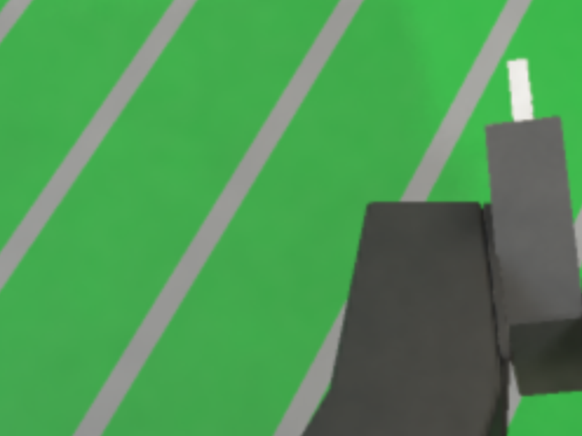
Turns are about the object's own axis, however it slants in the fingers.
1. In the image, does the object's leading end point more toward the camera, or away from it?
Away
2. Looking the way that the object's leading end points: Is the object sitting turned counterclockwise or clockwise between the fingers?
Counterclockwise
